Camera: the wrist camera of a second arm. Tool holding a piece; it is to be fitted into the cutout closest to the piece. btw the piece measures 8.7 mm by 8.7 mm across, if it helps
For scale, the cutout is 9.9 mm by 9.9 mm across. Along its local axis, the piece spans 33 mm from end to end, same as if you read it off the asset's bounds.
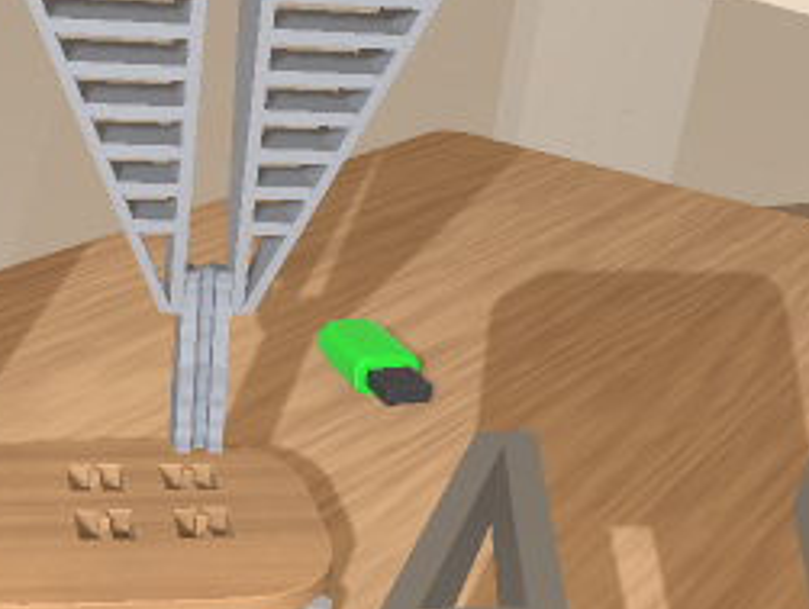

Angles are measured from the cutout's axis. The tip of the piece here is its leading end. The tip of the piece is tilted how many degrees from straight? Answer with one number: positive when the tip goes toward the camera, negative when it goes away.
+9°
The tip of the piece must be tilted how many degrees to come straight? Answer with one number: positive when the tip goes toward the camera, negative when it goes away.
-9°
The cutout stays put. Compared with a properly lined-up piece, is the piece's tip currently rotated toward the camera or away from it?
The tip is rotated 9° toward the camera.
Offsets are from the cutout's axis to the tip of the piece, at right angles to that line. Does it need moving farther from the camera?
Yes.
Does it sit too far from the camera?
No.
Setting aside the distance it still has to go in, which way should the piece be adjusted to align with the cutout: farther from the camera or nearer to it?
Farther
